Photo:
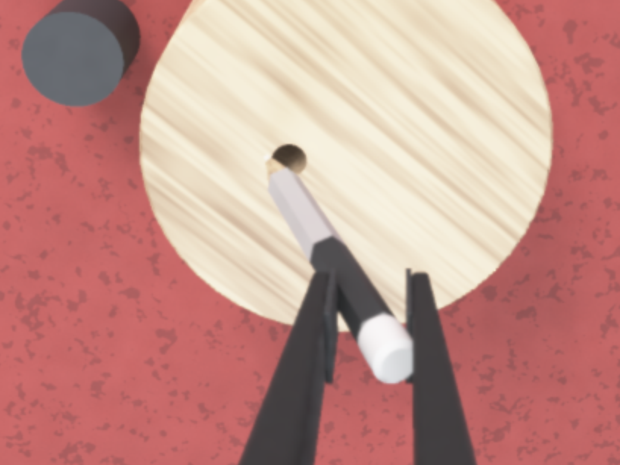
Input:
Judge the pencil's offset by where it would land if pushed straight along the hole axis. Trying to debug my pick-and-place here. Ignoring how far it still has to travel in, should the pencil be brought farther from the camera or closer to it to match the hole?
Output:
Farther

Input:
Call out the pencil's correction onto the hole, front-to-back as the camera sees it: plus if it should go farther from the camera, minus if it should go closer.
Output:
+3 mm

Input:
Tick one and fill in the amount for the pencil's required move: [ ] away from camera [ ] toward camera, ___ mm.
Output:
Away from camera, 3 mm

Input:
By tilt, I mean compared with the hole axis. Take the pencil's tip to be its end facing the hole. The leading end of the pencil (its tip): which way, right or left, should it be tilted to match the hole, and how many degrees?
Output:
Right, 15°

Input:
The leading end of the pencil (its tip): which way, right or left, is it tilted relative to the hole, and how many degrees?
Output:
Left, 15°

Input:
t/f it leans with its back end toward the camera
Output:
true

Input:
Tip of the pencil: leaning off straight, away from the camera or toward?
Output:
Away

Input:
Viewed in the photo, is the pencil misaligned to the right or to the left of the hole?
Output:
Left

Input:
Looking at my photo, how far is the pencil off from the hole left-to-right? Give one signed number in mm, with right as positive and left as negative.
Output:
-6 mm
